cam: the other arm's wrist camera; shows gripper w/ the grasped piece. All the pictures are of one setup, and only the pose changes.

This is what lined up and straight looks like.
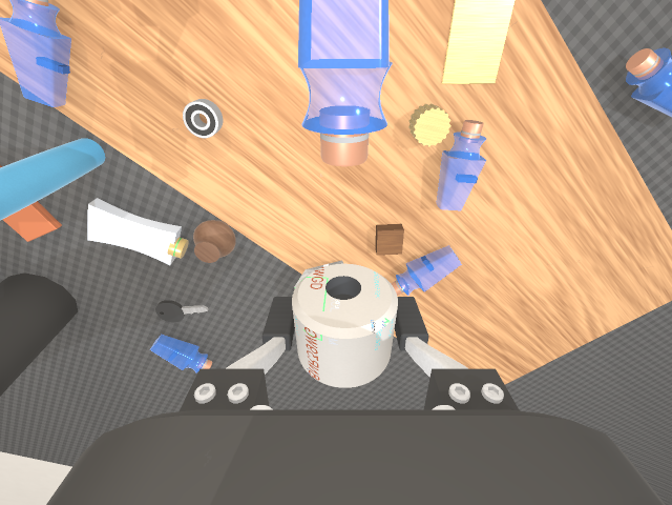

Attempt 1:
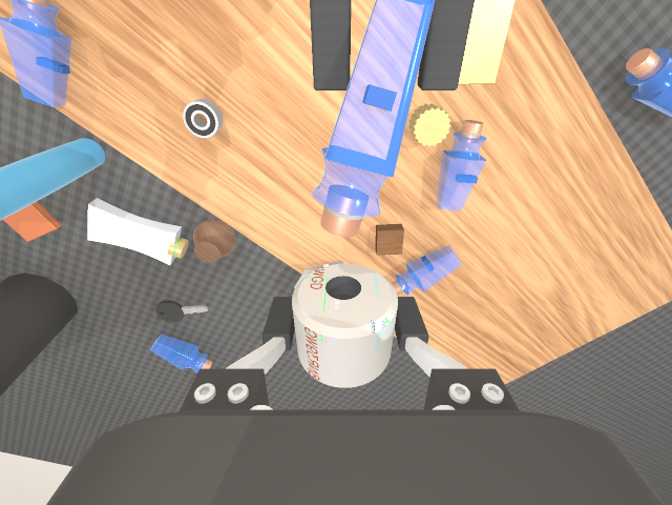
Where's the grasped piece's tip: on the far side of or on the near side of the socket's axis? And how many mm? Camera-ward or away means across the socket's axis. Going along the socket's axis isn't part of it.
Far side, 2.4 mm
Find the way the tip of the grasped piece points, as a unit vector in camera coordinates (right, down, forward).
[-0.25, 0.86, 0.45]

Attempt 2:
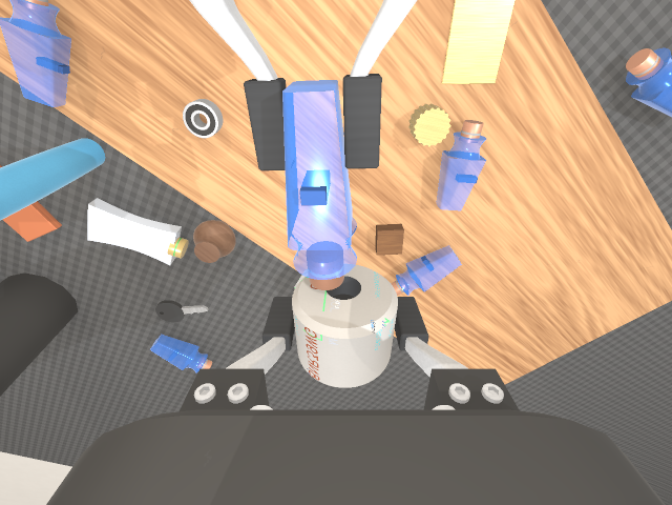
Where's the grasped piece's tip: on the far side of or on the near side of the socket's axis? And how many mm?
Far side, 2.6 mm
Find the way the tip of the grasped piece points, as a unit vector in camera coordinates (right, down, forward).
[0.04, 0.81, 0.59]

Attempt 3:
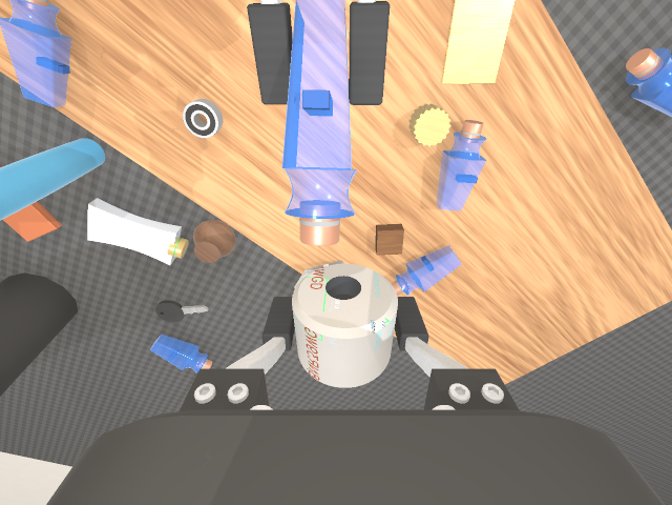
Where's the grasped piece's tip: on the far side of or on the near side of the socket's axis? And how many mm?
Near side, 0.4 mm
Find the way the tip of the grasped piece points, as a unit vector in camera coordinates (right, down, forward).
[-0.03, 0.96, 0.28]

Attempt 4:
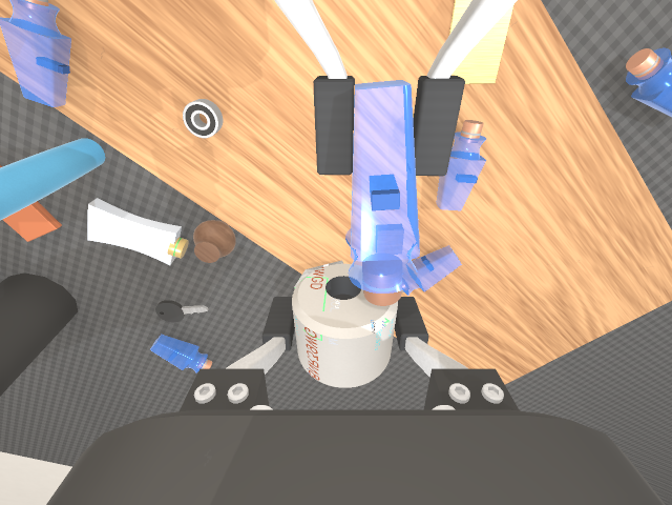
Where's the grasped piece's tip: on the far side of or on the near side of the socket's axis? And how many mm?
Near side, 4.9 mm
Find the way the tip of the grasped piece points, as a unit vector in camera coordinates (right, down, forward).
[0.09, 0.85, 0.53]

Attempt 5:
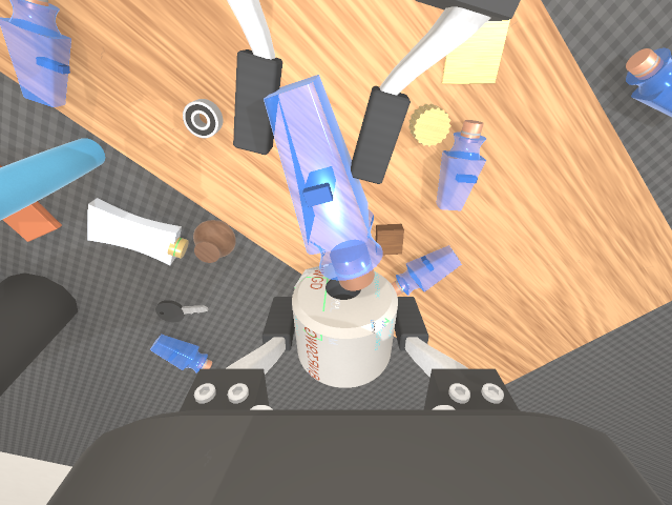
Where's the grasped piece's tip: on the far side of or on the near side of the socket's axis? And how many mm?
Near side, 0.2 mm
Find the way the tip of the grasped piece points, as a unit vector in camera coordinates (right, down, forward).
[0.29, 0.79, 0.54]

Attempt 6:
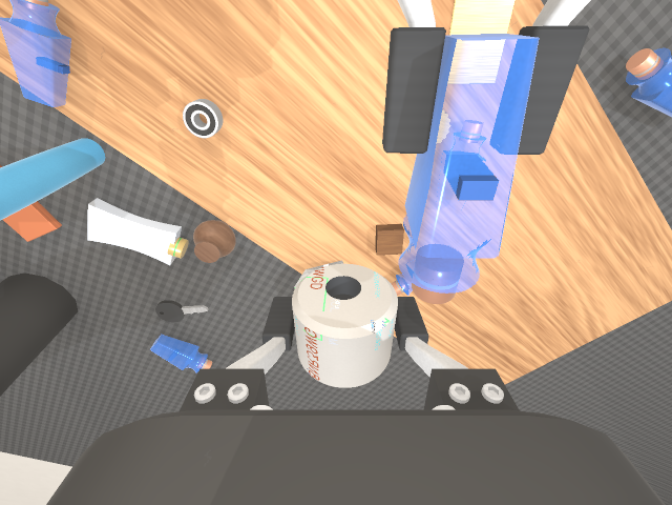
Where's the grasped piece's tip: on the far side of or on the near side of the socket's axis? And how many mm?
Near side, 8.7 mm
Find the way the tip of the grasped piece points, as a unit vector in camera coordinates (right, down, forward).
[0.03, 0.80, 0.60]

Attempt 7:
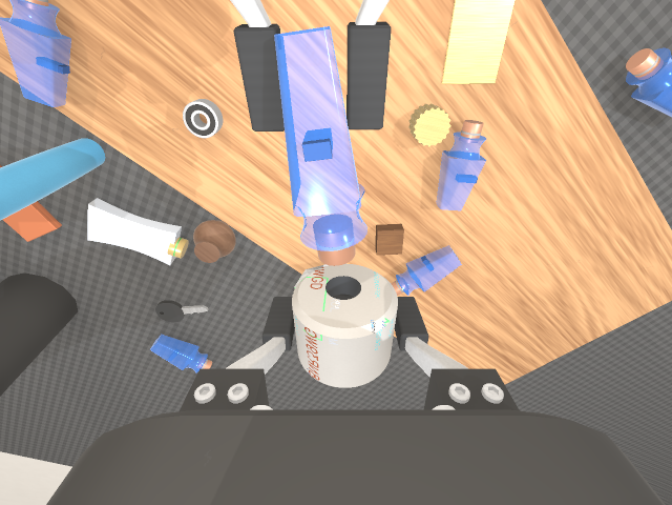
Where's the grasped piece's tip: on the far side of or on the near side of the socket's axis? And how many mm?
Far side, 1.6 mm
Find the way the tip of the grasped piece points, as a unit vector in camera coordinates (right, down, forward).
[0.12, 0.82, 0.55]
